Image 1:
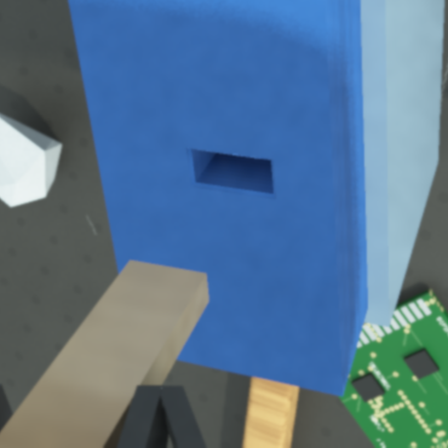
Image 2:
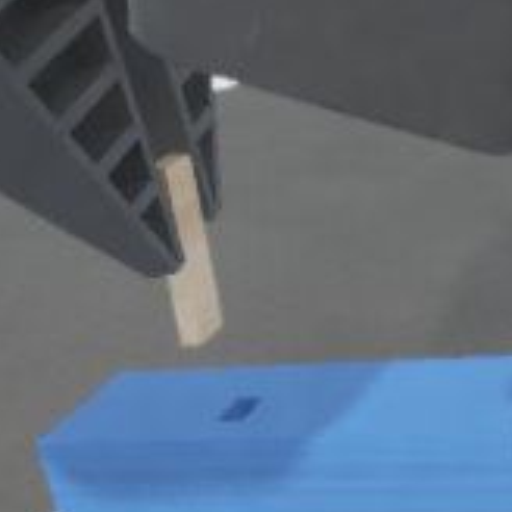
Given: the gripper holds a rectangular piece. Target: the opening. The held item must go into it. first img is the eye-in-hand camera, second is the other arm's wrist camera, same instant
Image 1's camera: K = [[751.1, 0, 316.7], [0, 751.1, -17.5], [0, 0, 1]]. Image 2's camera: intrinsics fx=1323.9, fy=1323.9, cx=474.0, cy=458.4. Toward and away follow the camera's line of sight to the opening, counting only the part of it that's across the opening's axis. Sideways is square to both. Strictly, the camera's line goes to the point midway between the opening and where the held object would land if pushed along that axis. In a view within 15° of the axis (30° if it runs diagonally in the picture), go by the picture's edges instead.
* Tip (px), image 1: (169, 280)
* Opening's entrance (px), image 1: (230, 173)
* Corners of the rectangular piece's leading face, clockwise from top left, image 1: (130, 259), (206, 273), (209, 300), (133, 286)
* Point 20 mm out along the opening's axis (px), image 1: (140, 316)
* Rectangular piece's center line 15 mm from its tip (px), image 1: (83, 410)
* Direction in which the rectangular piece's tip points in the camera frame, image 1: [0.27, -0.32, 0.91]
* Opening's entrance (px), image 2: (240, 407)
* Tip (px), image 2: (202, 334)
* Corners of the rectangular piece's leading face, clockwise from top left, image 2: (182, 344), (204, 324), (223, 324), (201, 344)
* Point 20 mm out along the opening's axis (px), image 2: (210, 285)
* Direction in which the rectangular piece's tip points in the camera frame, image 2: [0.10, 0.89, 0.45]
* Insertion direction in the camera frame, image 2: [0.15, 0.89, 0.43]
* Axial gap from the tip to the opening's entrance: 11.5 mm
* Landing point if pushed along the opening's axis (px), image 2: (219, 402)
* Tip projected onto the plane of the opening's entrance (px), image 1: (216, 204)
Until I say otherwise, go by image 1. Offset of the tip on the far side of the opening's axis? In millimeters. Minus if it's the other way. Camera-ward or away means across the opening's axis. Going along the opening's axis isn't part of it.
+4.9
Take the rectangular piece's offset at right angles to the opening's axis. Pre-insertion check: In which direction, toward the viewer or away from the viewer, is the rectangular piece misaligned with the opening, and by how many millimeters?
Away from the viewer, 4.9 mm
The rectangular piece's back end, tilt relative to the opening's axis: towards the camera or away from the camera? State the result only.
Towards
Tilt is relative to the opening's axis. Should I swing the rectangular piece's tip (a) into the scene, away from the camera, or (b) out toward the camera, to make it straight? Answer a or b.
b
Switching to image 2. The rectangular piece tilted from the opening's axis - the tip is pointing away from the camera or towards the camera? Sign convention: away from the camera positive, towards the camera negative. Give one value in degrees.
+2
